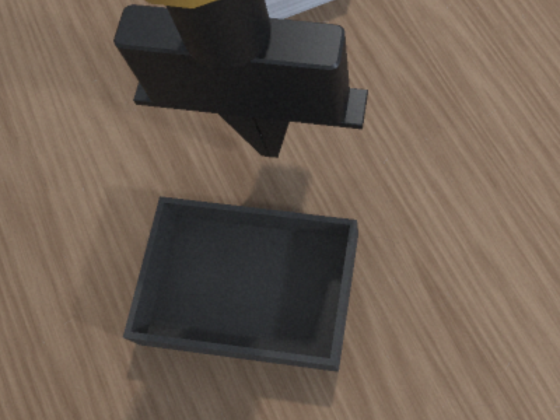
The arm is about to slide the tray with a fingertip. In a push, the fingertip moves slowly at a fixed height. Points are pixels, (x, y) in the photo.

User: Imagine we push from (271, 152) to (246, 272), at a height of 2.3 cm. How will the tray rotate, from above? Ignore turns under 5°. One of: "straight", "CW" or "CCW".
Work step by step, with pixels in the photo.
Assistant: In the photo, it goes mostly down.
The center of mass is at (249, 284). Projected to the push's height, it's at (245, 279).
The push's line passes through the center of mass.
Pushing down, through the center of mass, slides it with almost no turn.
Answer: straight
